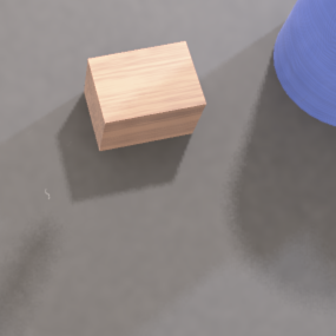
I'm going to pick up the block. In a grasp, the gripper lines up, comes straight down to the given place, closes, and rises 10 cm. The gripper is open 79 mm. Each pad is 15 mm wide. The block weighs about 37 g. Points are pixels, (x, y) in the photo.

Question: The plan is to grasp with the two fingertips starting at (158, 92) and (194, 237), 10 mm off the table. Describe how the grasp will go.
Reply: A finger hits the block on the way in.
